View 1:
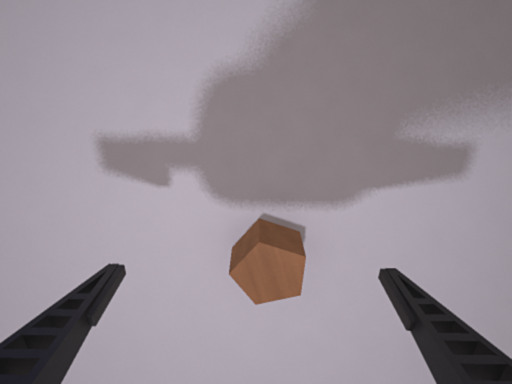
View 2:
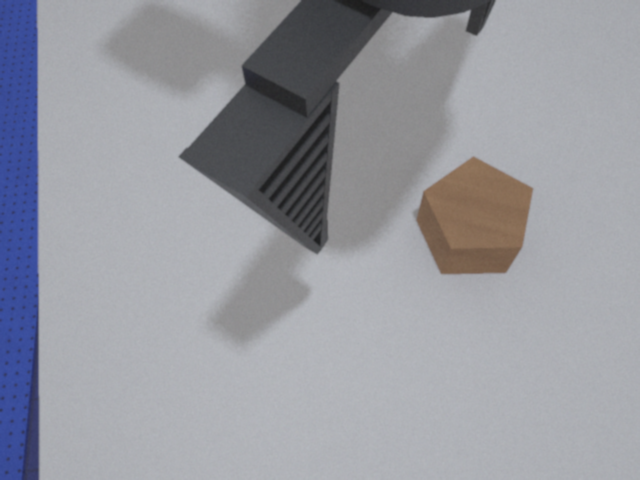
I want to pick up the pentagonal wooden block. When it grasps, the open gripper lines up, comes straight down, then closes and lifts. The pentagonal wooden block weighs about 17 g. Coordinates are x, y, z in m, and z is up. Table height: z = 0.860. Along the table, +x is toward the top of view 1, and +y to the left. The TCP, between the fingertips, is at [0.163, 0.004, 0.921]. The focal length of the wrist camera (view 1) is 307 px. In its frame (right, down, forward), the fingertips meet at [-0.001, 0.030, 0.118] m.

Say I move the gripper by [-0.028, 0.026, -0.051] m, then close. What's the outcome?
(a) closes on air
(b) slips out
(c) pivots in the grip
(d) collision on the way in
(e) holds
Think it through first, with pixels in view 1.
Open fingertips: [123, 250] and [292, 252]
Their height above the table: 0.010 m
Way in: a finger hits the pentagonal wooden block at [299, 266].
Answer: d

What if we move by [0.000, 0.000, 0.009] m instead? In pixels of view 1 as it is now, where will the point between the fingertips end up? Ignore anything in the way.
[252, 287]

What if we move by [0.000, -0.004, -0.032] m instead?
[260, 226]
